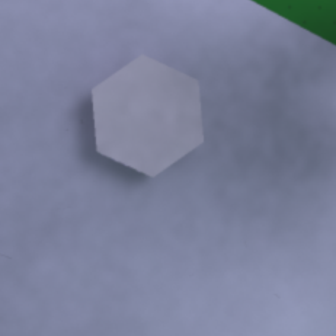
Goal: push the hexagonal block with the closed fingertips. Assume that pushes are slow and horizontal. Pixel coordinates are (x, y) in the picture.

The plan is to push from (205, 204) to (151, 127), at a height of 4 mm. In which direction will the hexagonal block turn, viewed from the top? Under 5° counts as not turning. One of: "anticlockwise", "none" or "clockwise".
none
